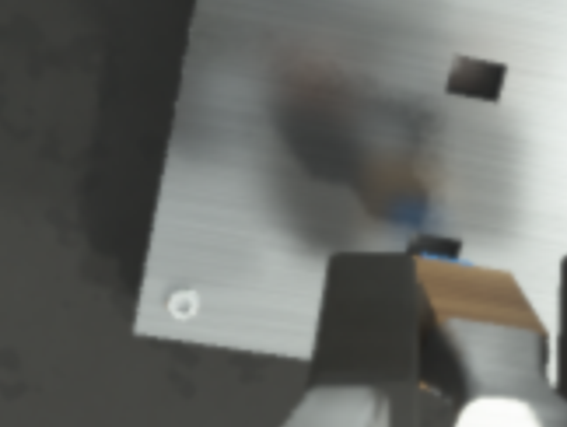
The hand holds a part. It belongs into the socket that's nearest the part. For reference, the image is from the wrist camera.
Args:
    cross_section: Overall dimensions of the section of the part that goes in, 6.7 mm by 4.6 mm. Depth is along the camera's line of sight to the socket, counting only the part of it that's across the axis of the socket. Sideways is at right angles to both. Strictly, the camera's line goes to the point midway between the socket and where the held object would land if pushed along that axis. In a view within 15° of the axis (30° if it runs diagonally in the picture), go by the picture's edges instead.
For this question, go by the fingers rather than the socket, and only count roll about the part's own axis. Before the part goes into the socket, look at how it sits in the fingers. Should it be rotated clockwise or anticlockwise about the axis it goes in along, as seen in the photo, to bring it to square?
It should be rotated anticlockwise.
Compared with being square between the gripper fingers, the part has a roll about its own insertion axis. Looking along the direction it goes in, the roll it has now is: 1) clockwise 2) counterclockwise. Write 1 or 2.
1
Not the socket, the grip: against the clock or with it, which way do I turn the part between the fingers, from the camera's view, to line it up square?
against
